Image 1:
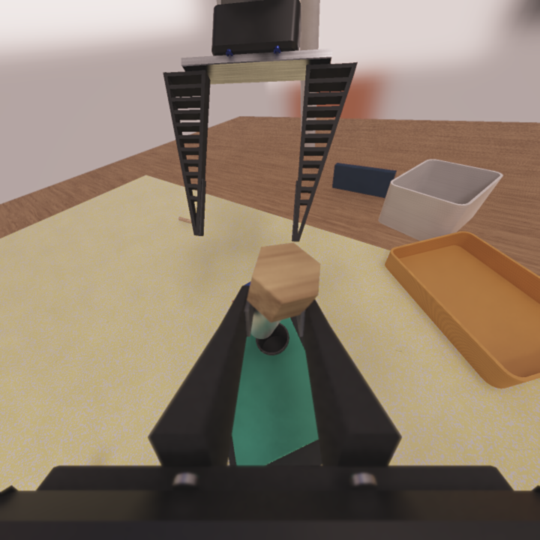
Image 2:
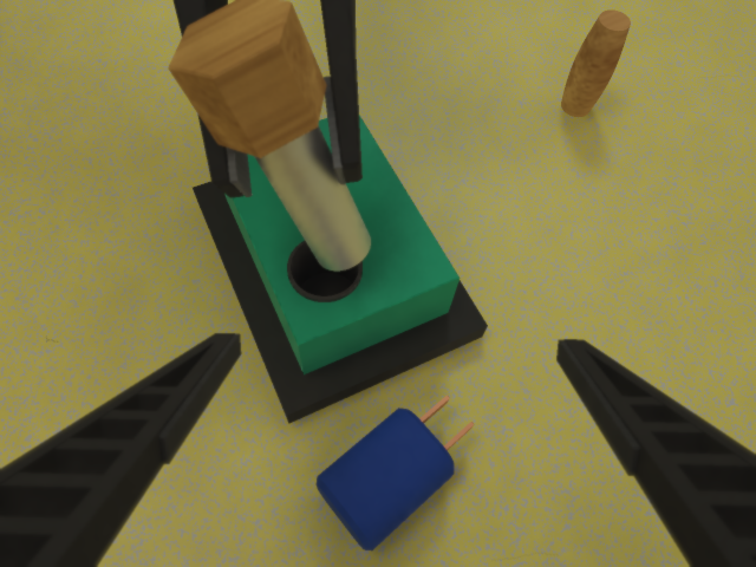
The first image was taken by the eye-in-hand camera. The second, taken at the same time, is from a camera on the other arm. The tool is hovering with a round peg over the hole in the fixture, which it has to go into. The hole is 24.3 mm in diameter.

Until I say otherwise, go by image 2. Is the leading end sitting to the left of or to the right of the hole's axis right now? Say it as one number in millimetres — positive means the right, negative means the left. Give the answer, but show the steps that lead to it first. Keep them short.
Leading end at (343, 247), hole at (325, 265)
Gap along the axis ≈ 15.3 mm
Pushed straight in, it lands at (343, 270)
Its miss has a component of 18.6 px to the right
Scale that way ≈ 2.83 px/mm
Offset = 18.6 / 2.83 = 6.6 mm
Final answer: 6.6
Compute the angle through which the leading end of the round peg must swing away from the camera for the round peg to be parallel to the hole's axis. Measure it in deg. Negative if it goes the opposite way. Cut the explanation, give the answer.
9
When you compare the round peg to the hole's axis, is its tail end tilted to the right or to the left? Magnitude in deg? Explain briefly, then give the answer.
Leading end at (343, 247)
50 mm back along its center line: (282, 132)
If it were straight, that would be at (341, 144)
The difference has a component of 59.5 px to the left
At about 3.86 px/mm, that's 59.5 / 3.86 = 15.4 mm
Its tail end leans asin(15.4 / 50) = 18° that way, so its leading end points to the right
Final answer: 18° left
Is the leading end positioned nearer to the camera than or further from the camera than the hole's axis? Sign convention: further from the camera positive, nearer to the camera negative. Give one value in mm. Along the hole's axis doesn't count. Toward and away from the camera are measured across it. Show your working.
Image 2: leading end at (343, 247), hole at (325, 265)
Image 1: leading end at (261, 325), hole at (272, 336)
Let g be the gap along the axis, d the offset away from image 2's camera, and s the offset to the right in image 2
s ≈ 6.6 mm
In image 2 it looks 5.7 mm out along the axis: 0.5 g + 0.86 d - 0.03 s = 5.7
In image 1 it looks 9.9 mm out along the axis: 0.41 g - 0.87 d + 0.28 s = 9.9
Solving: g = 15.3 mm, d = -2.0 mm
Final answer: -2.0
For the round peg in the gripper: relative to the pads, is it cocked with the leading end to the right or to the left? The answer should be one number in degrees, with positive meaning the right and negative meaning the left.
12
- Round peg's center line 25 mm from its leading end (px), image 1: (266, 314)
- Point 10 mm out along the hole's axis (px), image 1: (270, 331)
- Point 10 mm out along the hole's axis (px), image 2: (323, 251)
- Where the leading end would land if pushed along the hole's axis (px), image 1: (264, 334)
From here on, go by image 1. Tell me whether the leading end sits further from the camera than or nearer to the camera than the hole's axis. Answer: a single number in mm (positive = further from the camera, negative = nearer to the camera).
4.2
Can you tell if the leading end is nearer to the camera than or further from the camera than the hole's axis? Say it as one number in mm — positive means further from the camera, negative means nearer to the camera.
4.2
